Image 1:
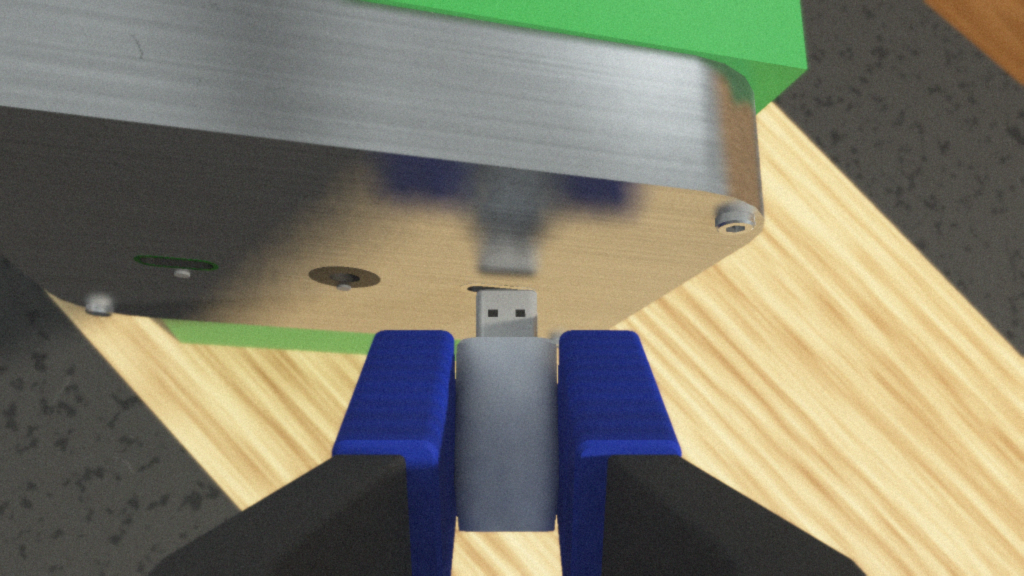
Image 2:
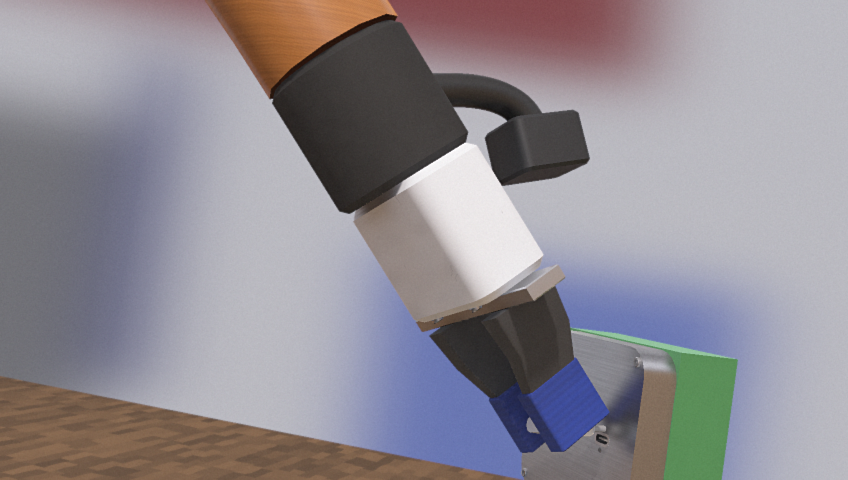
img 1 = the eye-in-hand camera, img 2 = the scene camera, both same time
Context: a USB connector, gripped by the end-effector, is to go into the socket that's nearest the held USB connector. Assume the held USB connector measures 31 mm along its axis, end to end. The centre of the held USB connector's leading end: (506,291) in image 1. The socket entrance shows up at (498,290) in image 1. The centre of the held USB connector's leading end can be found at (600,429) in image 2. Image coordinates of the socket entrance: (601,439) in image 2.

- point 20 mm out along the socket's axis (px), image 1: (495,433)
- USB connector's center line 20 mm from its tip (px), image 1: (506,440)
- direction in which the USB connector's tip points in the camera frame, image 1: [0.00, -0.96, 0.29]
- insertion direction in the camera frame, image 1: [0.02, -0.96, 0.30]
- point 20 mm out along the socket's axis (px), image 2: (559,435)
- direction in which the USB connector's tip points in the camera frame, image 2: [0.91, 0.13, 0.39]
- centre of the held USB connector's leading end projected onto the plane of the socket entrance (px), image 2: (603,429)
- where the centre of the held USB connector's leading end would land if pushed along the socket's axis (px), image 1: (506,282)
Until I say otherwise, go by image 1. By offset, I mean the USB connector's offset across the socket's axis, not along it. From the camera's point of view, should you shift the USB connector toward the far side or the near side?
The far side
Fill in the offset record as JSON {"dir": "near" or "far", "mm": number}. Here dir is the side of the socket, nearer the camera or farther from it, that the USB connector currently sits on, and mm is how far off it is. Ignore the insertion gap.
{"dir": "near", "mm": 3.9}
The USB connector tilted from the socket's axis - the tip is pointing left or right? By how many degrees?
1 deg left
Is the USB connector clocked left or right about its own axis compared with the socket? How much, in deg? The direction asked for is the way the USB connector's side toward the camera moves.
13 deg left
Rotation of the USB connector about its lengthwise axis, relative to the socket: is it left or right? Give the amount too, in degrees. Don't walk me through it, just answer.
13 deg left
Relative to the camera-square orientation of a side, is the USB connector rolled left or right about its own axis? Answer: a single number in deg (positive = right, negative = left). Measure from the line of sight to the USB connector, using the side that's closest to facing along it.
0
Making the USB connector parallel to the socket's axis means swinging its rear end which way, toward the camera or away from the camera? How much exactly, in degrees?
1 deg toward
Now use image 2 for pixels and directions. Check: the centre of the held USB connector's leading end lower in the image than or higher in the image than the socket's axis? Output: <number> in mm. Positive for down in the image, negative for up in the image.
-4.0
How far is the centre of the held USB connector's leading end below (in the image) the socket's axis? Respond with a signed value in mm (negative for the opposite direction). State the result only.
-4.0
